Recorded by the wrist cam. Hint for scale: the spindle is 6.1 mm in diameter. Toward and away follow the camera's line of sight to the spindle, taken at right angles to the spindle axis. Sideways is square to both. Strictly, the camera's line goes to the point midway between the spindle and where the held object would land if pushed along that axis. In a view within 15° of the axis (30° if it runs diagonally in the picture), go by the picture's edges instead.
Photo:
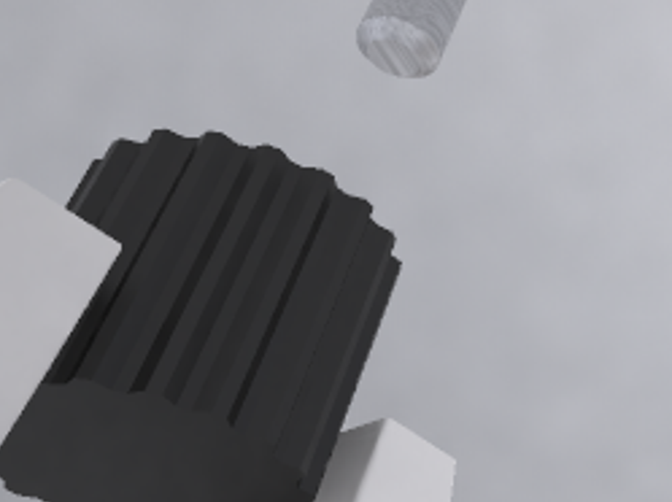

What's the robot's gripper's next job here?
Shift the held dial 3 mm to the right and 3 mm nearer to the camera. Then slide it straight on.
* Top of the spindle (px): (393, 58)
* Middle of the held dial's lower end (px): (250, 230)
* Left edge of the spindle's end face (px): (368, 46)
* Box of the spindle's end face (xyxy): [367, 38, 419, 76]
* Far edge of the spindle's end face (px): (385, 72)
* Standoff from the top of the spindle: 18 mm
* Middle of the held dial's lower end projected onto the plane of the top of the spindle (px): (337, 60)
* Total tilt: 1 deg
